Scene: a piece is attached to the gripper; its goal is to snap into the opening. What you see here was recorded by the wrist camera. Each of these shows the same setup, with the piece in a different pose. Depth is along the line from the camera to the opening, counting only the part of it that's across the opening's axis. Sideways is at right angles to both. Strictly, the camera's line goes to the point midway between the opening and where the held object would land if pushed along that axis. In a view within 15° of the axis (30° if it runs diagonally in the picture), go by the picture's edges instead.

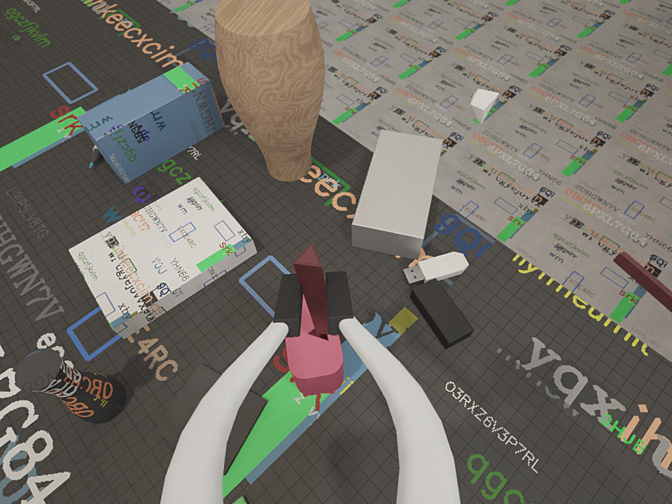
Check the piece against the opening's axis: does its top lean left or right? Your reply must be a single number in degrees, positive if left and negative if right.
+2
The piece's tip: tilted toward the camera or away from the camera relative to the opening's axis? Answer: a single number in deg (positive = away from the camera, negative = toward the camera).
+5
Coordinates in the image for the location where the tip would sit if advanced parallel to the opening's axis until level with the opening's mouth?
[328, 342]
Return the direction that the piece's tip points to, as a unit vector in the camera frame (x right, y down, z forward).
[0.05, 0.44, 0.89]

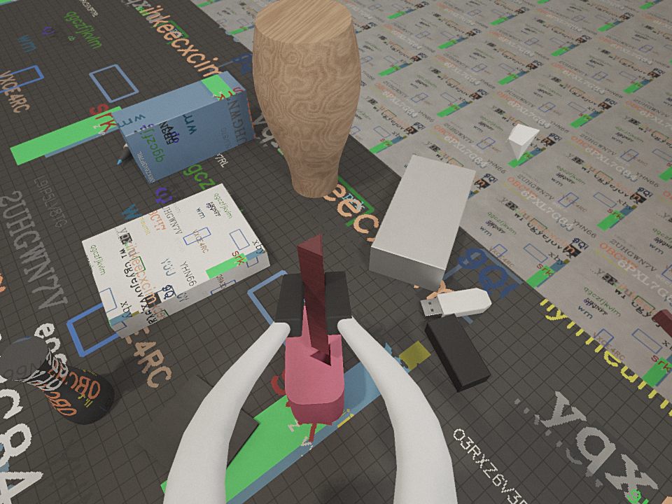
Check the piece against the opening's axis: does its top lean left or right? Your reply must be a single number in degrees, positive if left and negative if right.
0
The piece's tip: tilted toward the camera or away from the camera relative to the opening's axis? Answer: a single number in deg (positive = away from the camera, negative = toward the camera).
0
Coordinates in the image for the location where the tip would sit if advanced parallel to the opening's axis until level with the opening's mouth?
[323, 354]
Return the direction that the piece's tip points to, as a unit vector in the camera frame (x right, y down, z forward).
[0.01, 0.59, 0.81]

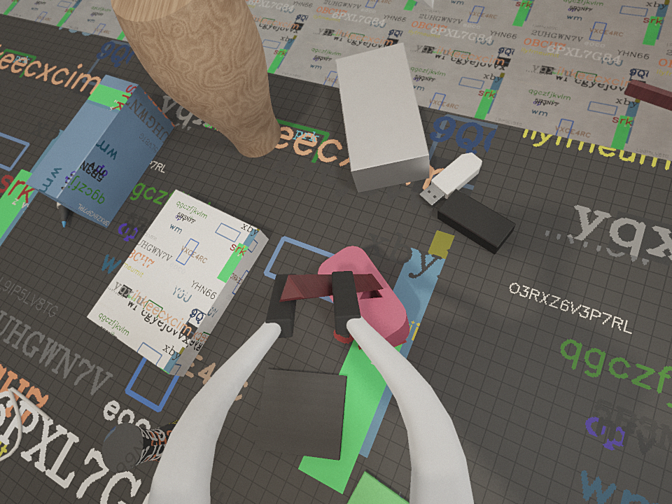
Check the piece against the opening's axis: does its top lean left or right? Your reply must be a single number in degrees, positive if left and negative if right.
+19
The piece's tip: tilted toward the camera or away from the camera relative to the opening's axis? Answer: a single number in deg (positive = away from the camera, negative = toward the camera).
+11
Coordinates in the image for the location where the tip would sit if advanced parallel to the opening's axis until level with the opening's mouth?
[375, 288]
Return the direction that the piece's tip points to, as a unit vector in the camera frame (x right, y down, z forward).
[0.41, 0.04, 0.91]

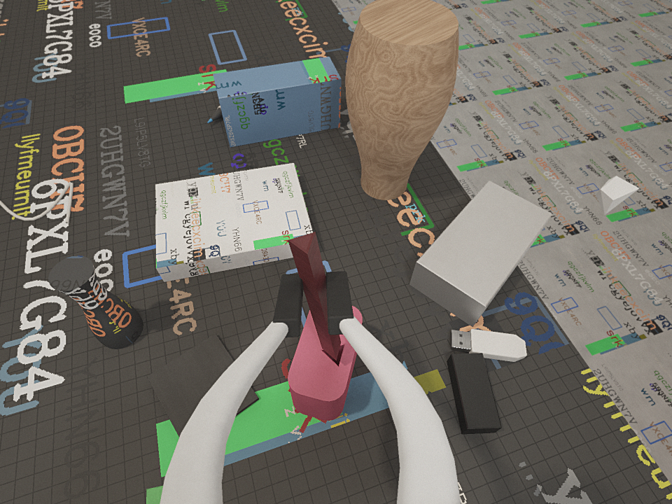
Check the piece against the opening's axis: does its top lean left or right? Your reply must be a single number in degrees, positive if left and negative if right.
+8
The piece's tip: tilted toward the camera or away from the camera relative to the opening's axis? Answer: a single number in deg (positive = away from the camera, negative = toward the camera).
-3
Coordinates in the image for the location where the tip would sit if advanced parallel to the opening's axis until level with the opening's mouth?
[333, 358]
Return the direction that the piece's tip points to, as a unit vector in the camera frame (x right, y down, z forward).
[0.12, 0.62, 0.78]

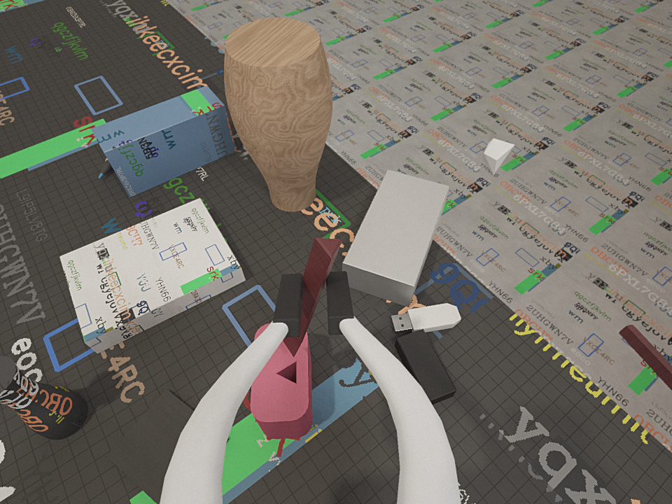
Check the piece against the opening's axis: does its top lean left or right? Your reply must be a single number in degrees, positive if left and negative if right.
-13
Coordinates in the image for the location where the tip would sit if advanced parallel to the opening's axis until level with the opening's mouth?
[296, 363]
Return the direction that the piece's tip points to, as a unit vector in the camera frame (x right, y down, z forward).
[-0.23, 0.58, 0.78]
